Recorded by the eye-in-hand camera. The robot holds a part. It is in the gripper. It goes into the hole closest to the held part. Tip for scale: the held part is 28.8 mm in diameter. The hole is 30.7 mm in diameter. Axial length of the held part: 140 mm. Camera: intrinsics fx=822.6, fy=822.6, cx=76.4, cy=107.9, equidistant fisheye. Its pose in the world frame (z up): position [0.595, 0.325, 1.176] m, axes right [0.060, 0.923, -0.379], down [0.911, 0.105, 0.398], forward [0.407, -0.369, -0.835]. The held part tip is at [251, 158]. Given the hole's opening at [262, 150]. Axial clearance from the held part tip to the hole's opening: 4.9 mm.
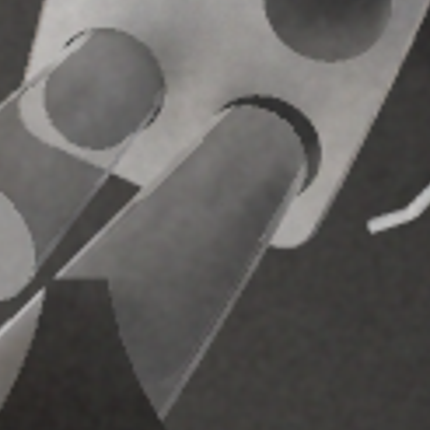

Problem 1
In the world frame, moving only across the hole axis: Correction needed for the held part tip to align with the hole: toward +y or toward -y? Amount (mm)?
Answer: 2 mm +y

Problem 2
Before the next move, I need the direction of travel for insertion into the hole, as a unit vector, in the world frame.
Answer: [0.00, 0.00, -1.00]

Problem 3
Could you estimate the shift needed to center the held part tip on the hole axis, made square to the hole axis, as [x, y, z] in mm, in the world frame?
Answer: [0.0, 1.8, 0.0]

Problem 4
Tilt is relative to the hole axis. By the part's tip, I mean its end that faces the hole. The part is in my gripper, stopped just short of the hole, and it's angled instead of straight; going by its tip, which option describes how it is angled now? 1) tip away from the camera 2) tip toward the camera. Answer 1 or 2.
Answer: 1

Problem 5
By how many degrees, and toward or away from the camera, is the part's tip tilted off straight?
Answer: 3 degrees, away from the camera.

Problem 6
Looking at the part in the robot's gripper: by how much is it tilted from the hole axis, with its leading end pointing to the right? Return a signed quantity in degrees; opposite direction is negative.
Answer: 6
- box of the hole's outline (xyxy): [204, 95, 321, 202]
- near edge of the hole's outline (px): [283, 100]
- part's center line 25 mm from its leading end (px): [220, 200]
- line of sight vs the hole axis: 29°
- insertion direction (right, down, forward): [0.38, -0.40, 0.84]
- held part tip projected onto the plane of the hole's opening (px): [255, 150]
